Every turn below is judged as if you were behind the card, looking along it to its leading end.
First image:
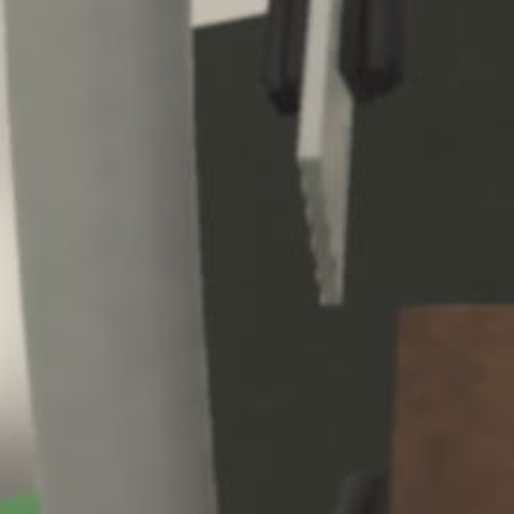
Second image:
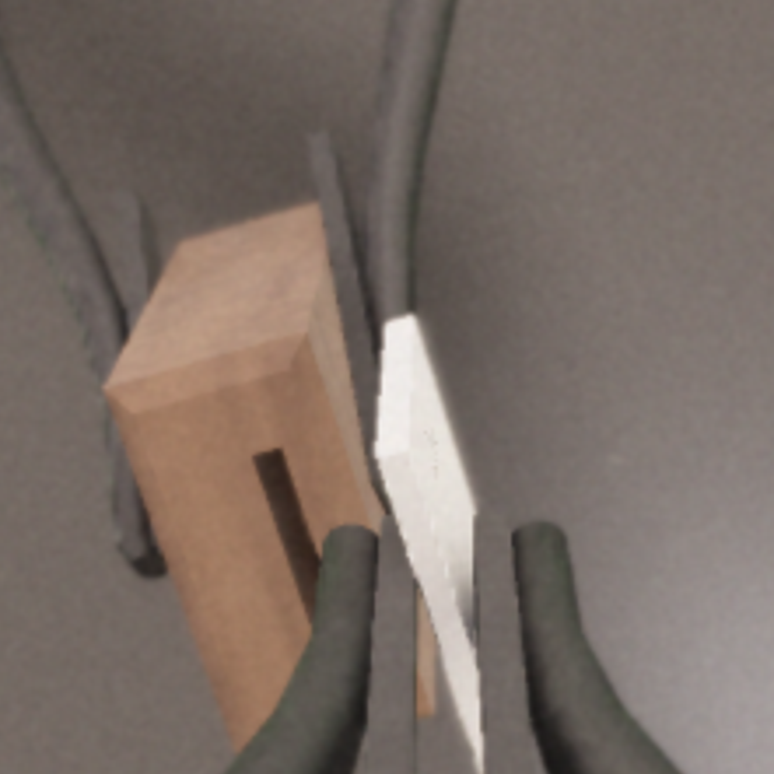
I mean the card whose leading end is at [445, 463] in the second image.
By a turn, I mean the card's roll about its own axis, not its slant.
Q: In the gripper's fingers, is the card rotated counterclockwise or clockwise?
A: counterclockwise
